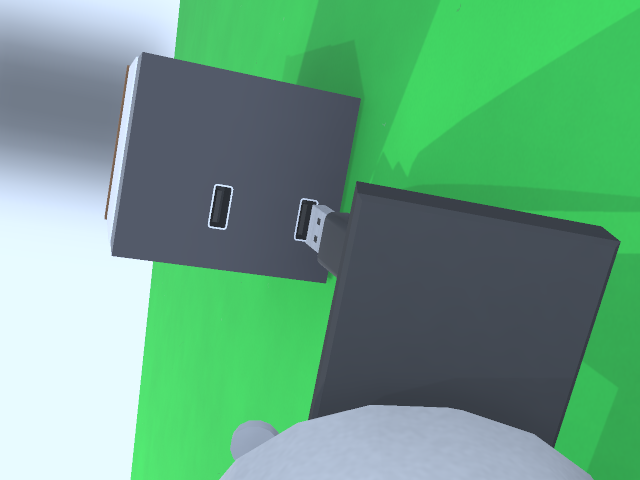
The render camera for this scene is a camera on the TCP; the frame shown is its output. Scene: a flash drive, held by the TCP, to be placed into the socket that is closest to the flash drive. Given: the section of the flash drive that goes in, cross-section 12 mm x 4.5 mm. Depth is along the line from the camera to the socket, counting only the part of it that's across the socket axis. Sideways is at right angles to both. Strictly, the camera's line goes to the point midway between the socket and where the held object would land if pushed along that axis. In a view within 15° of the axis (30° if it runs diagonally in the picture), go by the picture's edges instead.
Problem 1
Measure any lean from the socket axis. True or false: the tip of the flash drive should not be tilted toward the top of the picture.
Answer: True
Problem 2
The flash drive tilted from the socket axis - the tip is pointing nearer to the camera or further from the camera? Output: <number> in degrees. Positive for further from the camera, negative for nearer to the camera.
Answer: -14
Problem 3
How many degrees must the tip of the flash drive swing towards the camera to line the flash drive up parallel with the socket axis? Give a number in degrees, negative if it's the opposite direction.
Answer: -14
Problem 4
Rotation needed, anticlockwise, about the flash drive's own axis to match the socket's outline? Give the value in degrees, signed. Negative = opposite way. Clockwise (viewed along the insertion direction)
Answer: -4
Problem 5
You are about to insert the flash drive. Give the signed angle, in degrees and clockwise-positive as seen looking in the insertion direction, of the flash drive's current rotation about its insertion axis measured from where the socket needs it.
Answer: -4°
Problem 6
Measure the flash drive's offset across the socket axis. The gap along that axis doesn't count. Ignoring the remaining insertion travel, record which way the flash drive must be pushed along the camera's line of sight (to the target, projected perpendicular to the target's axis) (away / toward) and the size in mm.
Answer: Away, 0.7 mm
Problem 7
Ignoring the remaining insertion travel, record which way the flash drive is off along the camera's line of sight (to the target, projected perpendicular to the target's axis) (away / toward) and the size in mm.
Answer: Toward, 0.7 mm
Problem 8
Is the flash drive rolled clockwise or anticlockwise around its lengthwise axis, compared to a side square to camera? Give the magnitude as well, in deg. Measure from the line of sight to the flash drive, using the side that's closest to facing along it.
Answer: 30° anticlockwise
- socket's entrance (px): (306,220)
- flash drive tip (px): (315,224)
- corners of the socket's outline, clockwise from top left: (302,199), (317,201), (309,240), (295,238)
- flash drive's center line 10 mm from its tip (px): (330,235)
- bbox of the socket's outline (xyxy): [295, 199, 317, 240]
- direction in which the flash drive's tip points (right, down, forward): [-0.43, -0.34, 0.83]
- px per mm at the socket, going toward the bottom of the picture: 3.2
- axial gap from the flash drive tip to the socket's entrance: 12.0 mm
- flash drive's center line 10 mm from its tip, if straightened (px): (325,229)
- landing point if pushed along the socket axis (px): (304,218)
